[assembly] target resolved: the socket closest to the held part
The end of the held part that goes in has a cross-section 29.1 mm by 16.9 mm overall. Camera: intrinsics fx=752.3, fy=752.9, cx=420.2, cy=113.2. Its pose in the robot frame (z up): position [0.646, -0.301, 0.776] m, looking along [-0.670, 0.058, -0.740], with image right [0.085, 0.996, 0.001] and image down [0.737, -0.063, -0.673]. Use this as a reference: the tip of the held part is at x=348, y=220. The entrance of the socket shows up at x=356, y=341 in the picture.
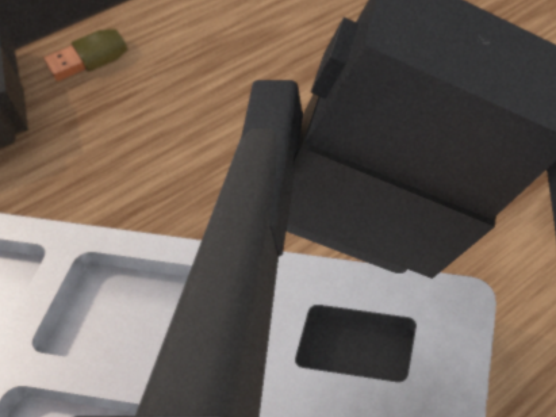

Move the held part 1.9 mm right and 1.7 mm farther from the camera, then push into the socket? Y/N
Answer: No. That move goes the wrong way. Swing the held part's top 24 degrees left and 9 degrees farther from the camera, pivoting on its tip. Move the held part 1.9 mm left and 1.7 mm farther from the camera. Then slide it straight in.
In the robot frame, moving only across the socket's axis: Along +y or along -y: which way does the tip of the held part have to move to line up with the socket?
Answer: -y
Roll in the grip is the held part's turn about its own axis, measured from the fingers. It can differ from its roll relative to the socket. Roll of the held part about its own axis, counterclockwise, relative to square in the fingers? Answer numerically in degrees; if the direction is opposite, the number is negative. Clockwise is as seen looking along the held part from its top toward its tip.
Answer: -10
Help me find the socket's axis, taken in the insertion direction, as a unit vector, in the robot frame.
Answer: [0.00, 0.00, -1.00]
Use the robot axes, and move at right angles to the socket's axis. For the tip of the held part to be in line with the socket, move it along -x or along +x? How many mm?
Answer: 1.5 mm -x
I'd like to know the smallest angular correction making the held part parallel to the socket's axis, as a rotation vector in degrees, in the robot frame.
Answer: [25, -6, 0]
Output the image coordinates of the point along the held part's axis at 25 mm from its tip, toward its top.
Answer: x=396, y=160
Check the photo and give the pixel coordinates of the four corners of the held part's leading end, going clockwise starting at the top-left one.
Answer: x=298, y=166, x=412, y=212, x=400, y=275, x=277, y=228
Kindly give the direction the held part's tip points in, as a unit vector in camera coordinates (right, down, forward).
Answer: [-0.43, 0.56, 0.71]
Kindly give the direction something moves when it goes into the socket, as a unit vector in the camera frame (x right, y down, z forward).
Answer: [0.00, 0.67, 0.74]
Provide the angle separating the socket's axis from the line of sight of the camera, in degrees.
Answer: 26
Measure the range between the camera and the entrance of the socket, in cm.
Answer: 21.6 cm
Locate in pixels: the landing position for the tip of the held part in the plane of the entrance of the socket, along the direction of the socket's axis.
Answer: x=364, y=346
